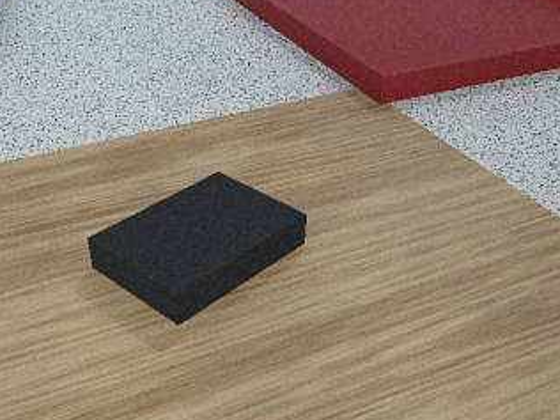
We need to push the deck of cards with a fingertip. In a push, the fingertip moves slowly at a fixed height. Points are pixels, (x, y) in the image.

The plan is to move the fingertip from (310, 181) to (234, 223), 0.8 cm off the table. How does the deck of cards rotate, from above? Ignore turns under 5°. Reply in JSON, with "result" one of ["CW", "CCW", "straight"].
{"result": "straight"}
